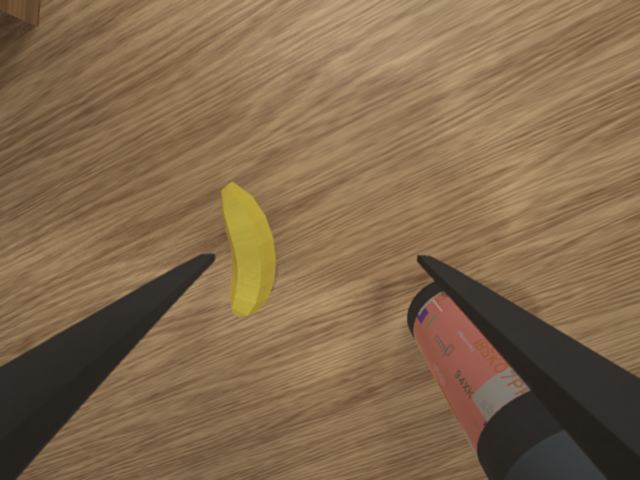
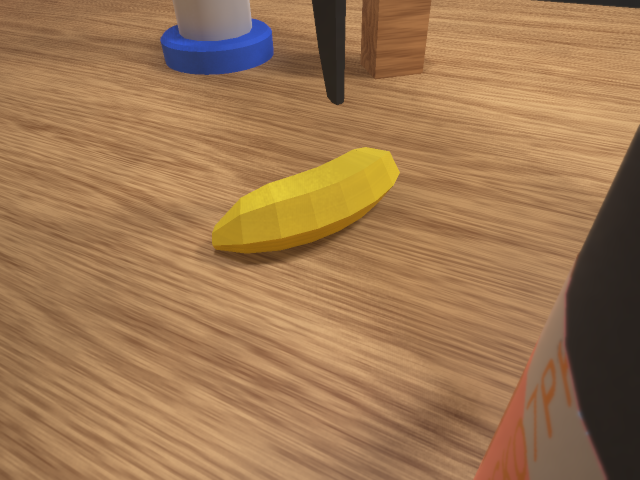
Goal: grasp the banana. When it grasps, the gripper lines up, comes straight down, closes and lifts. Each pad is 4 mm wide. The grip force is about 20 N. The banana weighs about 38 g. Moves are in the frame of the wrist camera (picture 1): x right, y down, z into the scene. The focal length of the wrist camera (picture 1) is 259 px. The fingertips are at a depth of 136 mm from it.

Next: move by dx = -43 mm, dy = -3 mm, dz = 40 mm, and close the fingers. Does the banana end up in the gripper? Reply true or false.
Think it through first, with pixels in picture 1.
Open fingertips: (175, 247) and (332, 248)
Their height above the table: 7 mm
Way in: clear.
The fingers overlap it by 18 mm from their tips.
Width at the pads: 28 mm
Once gripped, the pads press on it head-on.
Weight: about 38 g
Center of mass: (248, 258), 6 mm horizontally from the middle of where it's gripped
The pads can hold that.
Answer: true
